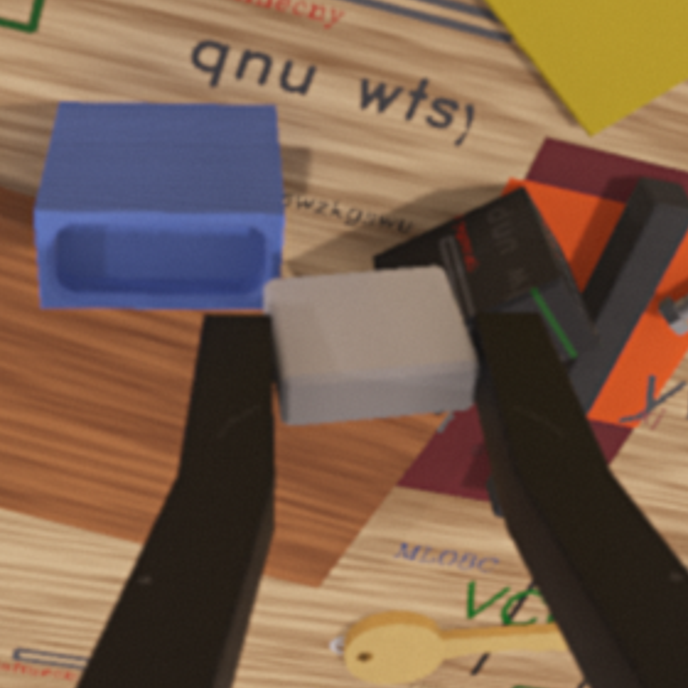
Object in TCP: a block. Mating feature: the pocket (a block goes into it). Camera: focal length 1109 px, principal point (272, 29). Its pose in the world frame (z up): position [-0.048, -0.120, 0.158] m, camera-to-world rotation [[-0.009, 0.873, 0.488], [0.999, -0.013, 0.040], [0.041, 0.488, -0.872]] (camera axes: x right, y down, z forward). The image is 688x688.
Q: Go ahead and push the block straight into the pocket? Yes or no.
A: No. Tilt the block's tail end 4.9 degrees left, pivoting on its leading end. Move the block 28.6 mm left and 5.2 mm towards the camera. Then guide it straight in.
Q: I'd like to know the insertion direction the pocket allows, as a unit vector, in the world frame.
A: [0.00, 0.00, -1.00]
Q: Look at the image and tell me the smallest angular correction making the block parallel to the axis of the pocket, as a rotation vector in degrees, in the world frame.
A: [5, 0, 0]
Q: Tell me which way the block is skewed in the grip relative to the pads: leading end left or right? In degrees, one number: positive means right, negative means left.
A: -6.3
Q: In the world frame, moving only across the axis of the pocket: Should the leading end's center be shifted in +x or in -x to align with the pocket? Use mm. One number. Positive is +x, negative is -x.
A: -4.2
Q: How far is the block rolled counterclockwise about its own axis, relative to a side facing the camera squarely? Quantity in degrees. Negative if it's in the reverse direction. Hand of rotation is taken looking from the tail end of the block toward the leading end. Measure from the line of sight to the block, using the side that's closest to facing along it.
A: -14.2
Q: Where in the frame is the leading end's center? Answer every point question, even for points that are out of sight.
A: (352, 292)
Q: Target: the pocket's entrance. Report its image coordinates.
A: (160, 264)
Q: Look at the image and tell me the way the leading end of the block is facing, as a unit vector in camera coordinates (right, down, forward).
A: [-0.13, -0.49, 0.86]
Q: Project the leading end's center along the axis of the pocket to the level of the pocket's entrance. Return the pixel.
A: (351, 281)
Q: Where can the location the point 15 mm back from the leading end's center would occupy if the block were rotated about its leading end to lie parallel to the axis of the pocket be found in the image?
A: (364, 367)
